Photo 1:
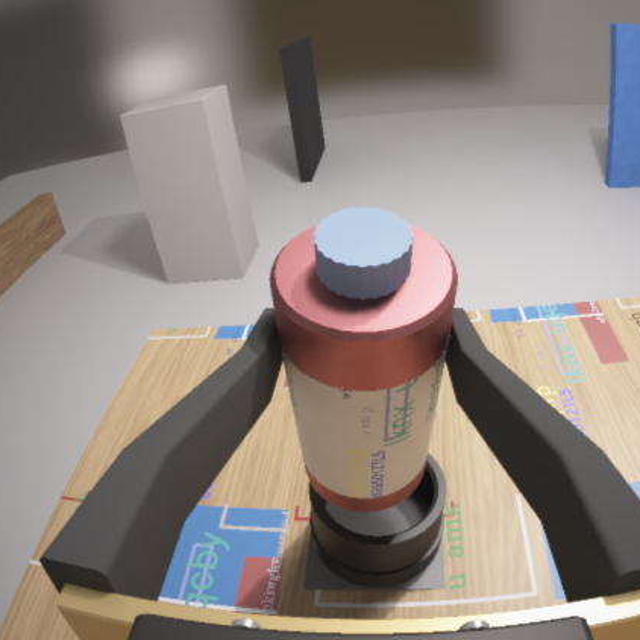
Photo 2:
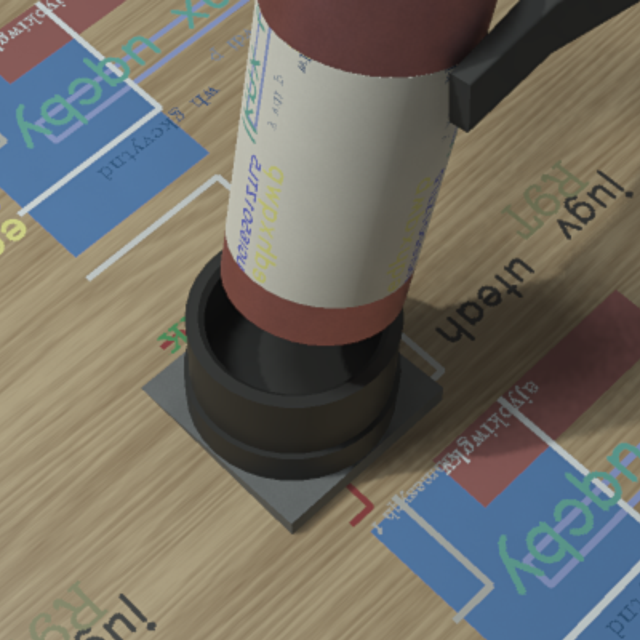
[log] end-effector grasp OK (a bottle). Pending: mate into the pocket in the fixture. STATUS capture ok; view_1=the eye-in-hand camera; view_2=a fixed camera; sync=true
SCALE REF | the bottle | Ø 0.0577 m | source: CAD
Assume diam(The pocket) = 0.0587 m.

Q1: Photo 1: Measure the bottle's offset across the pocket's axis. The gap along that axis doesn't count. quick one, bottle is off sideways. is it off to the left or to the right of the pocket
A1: to the left

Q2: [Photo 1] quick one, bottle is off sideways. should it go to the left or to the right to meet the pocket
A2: to the right

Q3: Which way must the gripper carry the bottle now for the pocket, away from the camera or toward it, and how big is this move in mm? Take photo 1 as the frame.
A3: Away from the camera, 1.1 mm.

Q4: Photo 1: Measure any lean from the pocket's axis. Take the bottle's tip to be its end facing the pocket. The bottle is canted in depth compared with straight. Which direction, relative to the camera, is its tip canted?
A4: Away from the camera
